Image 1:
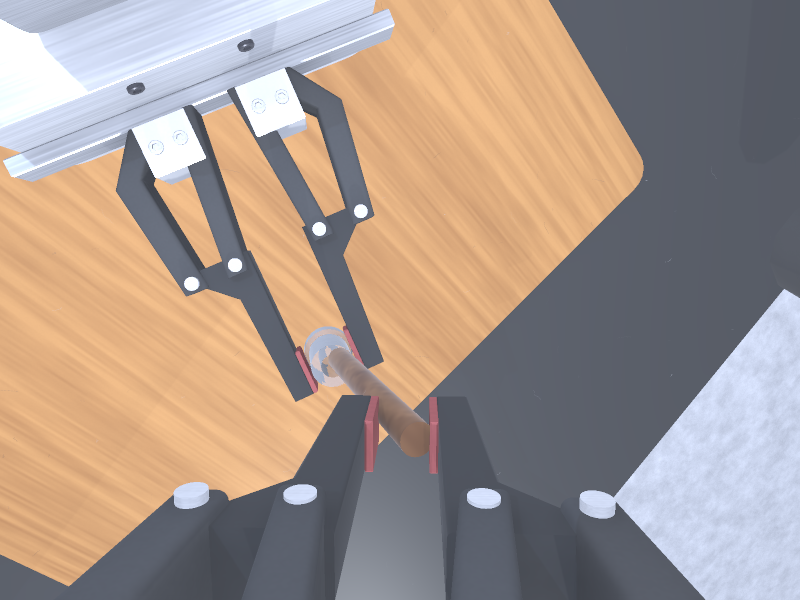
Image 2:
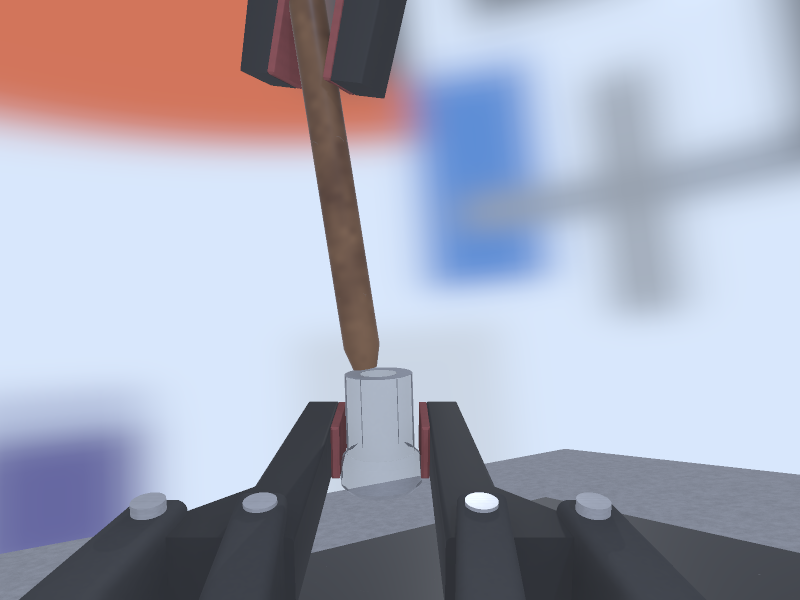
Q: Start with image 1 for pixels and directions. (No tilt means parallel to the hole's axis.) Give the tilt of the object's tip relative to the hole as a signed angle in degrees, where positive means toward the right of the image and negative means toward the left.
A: -7°
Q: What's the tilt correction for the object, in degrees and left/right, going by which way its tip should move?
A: 7° right
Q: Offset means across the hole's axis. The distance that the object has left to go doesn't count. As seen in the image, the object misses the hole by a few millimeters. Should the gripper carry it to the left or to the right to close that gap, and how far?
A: To the left, 2.2 mm
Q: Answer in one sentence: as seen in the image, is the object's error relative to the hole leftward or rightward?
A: Its error is rightward.
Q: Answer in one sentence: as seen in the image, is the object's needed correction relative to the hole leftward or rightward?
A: Its needed correction is leftward.
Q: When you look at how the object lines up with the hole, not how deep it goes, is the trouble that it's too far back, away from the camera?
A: No
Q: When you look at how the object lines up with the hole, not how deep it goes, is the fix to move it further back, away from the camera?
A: Yes
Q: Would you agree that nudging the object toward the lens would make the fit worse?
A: Yes
